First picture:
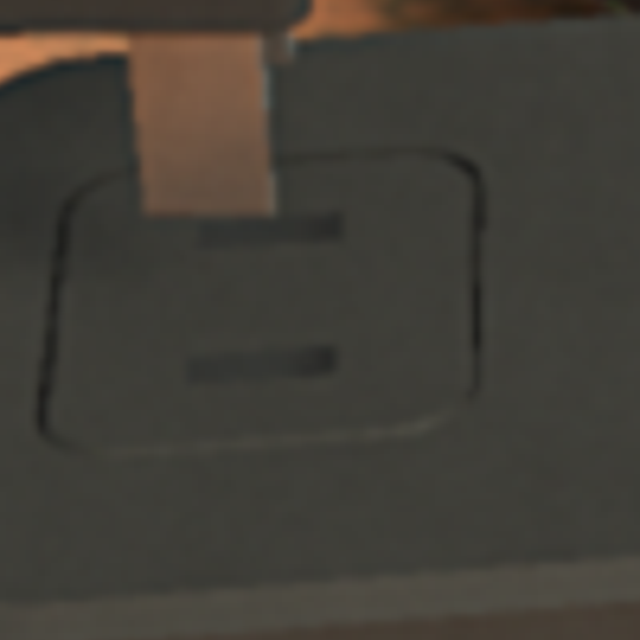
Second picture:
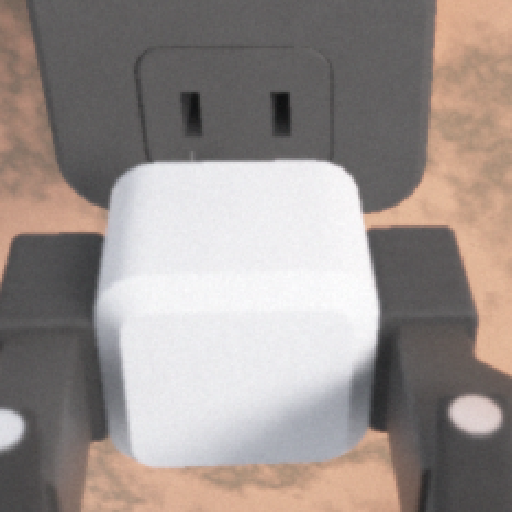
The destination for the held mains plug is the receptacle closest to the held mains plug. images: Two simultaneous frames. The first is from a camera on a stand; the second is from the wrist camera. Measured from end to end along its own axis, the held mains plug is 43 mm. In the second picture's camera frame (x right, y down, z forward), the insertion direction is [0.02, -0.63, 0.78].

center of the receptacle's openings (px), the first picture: (265, 297)
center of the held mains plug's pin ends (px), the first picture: (220, 134)
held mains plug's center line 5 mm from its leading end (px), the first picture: (213, 56)
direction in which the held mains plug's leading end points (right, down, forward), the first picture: [-0.07, 0.79, 0.60]
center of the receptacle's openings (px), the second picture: (236, 114)
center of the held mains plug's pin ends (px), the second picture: (234, 163)
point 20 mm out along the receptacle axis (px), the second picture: (224, 200)
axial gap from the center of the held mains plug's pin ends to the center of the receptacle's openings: 10.5 mm
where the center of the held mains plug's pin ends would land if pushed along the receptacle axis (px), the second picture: (240, 120)
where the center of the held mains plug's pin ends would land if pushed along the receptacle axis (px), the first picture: (243, 304)
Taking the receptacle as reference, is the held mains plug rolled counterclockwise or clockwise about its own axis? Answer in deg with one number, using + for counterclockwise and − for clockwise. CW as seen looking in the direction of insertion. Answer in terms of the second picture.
-2
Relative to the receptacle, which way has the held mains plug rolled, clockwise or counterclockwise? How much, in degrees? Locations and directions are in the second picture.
2° clockwise
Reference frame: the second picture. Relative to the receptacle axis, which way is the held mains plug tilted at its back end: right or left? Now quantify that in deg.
5° right
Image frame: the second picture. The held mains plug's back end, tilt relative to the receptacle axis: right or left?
right
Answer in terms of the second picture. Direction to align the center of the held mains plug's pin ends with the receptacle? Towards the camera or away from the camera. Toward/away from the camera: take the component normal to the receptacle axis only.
towards
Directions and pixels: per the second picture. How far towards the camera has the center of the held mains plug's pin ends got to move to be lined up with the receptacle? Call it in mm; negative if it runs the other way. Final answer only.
1.0
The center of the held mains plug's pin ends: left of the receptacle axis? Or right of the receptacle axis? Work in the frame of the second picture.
right
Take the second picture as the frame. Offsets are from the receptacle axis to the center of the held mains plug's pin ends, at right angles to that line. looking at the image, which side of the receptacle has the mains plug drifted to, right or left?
right
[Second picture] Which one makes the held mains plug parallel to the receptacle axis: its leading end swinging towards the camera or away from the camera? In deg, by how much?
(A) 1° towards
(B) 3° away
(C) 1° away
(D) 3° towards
D
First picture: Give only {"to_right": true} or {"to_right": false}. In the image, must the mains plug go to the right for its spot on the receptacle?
{"to_right": true}
